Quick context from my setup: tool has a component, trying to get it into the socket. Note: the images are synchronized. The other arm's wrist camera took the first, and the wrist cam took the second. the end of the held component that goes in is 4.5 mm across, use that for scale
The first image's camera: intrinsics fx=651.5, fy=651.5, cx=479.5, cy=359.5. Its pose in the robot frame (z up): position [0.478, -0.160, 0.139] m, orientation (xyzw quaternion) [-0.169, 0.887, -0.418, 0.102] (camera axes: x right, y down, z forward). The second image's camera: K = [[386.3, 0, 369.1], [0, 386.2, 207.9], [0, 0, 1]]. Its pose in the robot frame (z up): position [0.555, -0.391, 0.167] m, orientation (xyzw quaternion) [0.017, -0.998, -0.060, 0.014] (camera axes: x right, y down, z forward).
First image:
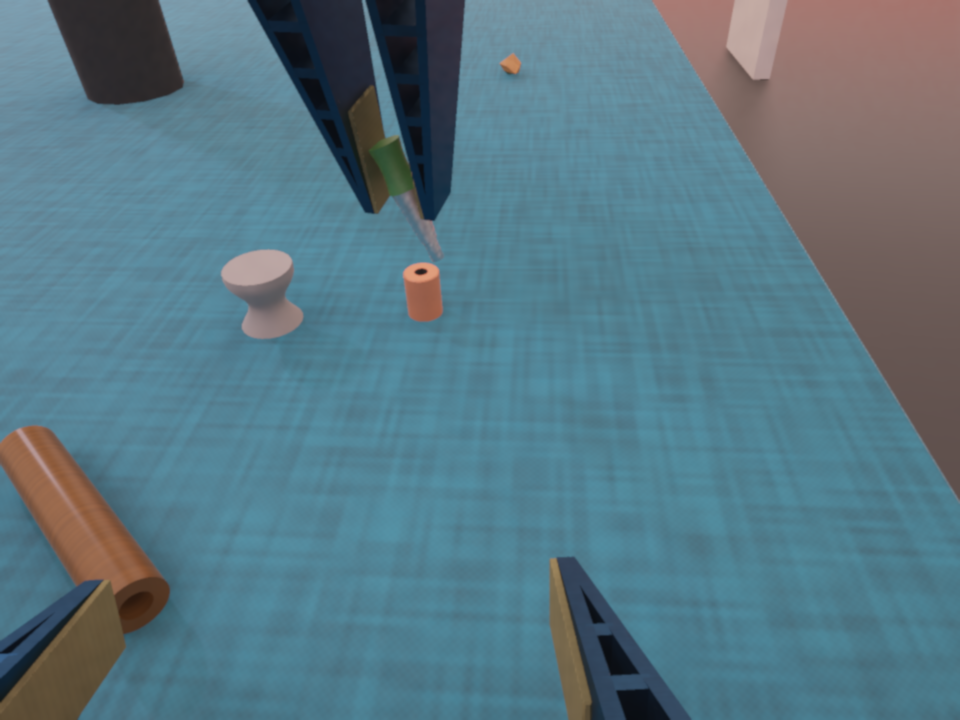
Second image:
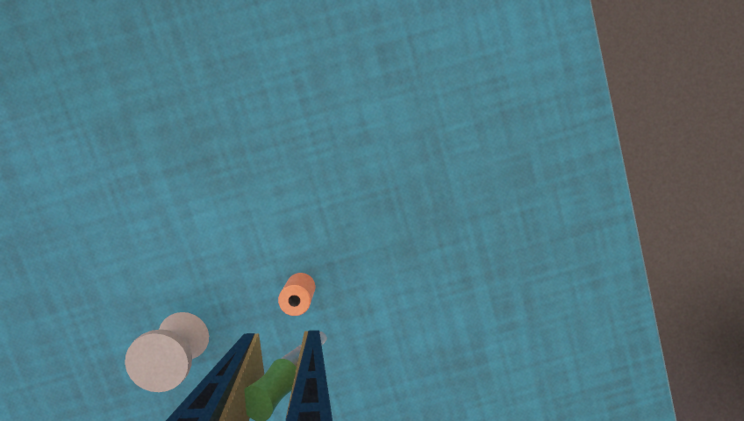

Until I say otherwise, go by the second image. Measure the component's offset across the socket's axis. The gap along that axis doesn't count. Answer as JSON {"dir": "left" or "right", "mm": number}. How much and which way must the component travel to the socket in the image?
{"dir": "left", "mm": 14.2}

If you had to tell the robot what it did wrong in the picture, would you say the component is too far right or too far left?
I'd say it's too far right.

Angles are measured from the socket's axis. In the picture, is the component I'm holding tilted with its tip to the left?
No

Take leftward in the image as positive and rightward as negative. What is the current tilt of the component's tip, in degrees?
-19°

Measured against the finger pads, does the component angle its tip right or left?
Right

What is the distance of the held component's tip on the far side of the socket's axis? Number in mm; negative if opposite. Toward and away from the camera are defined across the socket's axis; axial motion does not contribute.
5.1

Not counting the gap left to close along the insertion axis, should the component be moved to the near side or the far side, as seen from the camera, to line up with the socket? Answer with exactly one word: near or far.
near

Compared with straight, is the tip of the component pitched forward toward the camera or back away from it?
The tip is pitched forward toward the camera.

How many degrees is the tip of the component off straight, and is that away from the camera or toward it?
8°, toward the camera

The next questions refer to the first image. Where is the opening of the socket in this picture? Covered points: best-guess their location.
(421, 271)

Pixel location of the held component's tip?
(438, 258)

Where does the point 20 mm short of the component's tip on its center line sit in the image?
(412, 204)

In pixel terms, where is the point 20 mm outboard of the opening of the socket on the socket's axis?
(415, 220)

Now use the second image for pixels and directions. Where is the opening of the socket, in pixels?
(294, 300)

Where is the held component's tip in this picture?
(321, 337)

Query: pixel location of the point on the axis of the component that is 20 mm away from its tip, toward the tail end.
(294, 365)

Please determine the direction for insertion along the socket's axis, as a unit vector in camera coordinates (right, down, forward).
[-0.03, -0.12, 0.99]

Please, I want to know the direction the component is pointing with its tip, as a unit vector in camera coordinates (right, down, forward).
[0.32, -0.14, 0.94]

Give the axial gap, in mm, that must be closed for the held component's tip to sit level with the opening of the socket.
12.5 mm

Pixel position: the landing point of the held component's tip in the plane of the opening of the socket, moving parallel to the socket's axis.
(324, 323)

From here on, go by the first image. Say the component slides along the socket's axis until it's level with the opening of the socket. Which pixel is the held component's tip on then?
(441, 290)

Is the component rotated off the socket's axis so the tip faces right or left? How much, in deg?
19 degrees right

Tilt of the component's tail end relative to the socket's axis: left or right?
Left

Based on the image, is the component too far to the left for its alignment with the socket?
No

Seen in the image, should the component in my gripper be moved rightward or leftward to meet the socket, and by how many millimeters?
Leftward, 6.3 mm

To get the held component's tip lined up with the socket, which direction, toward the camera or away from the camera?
Away

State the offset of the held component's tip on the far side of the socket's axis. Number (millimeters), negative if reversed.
-13.7
